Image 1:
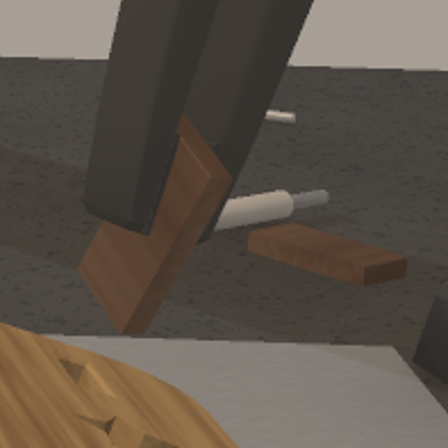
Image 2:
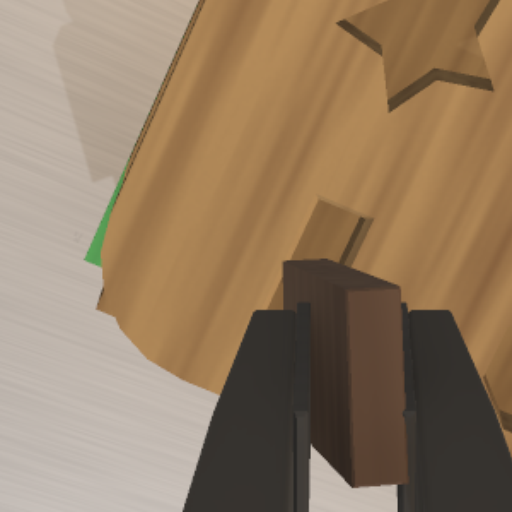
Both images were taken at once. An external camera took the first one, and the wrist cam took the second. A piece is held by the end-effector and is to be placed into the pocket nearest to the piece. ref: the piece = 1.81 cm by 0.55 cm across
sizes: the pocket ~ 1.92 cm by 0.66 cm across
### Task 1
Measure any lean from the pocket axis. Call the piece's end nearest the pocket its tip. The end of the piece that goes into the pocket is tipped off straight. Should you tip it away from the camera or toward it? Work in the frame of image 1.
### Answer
toward

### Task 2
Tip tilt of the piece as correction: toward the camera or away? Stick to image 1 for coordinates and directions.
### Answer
As correction, the tip should be tilted 23° toward the camera.

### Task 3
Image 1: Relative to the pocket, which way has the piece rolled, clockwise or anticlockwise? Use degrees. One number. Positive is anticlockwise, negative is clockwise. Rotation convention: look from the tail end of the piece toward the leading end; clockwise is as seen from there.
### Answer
24

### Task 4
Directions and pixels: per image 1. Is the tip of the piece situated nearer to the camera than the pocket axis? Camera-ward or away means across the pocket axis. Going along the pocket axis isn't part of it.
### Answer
no

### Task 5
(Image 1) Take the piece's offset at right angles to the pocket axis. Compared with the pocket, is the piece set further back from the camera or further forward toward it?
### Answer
Further back

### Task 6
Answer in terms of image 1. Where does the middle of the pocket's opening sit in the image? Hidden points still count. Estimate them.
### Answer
(83, 373)

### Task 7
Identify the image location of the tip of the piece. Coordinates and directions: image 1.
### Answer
(109, 302)

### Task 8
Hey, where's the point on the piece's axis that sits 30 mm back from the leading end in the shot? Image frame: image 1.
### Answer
(176, 183)

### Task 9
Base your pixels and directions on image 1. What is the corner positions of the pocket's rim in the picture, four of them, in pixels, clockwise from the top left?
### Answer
(55, 352), (86, 362), (112, 395), (80, 384)

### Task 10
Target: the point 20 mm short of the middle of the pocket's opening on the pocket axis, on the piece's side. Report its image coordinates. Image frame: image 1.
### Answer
(121, 277)

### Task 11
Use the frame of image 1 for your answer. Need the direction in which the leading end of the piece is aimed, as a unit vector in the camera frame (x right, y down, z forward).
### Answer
[-0.34, 0.77, 0.54]

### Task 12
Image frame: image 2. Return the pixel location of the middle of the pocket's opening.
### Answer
(311, 275)

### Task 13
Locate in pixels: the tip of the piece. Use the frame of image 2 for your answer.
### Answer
(306, 337)

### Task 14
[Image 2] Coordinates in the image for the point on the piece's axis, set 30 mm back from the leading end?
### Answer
(357, 372)

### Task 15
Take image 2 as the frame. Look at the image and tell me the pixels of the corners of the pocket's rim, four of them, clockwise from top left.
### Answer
(318, 201), (366, 221), (305, 349), (258, 329)

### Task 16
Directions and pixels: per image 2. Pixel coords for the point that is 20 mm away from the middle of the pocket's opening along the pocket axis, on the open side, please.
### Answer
(309, 353)

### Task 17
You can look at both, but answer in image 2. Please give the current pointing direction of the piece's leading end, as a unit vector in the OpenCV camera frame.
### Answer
[-0.19, 0.18, 0.97]

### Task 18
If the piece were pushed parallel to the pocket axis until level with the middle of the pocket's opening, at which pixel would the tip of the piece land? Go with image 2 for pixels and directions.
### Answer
(308, 282)

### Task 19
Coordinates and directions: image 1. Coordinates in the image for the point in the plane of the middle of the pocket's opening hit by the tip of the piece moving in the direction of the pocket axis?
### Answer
(81, 371)

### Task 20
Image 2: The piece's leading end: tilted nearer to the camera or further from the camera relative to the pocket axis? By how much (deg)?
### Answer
further, 21°

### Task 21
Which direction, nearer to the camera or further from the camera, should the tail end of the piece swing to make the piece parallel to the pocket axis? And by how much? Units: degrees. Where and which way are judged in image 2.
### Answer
further, 21°
